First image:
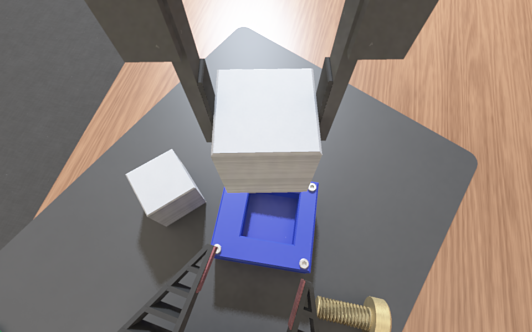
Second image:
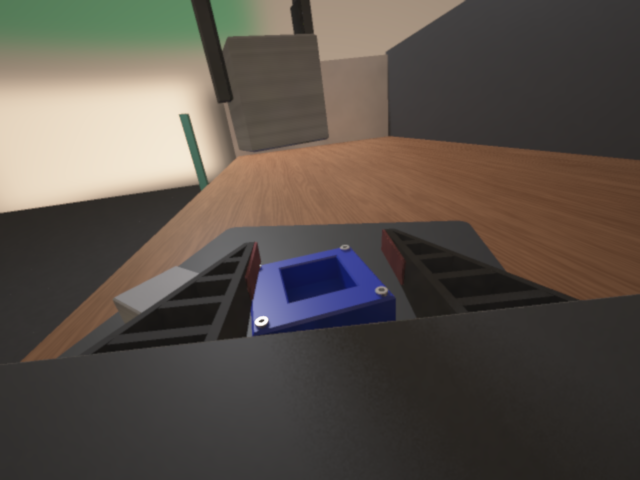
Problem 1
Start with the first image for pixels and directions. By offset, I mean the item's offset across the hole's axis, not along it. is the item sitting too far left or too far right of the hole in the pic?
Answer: too far left

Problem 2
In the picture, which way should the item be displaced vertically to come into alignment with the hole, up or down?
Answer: Down

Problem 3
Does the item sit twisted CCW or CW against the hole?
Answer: It sits twisted 10° CCW.
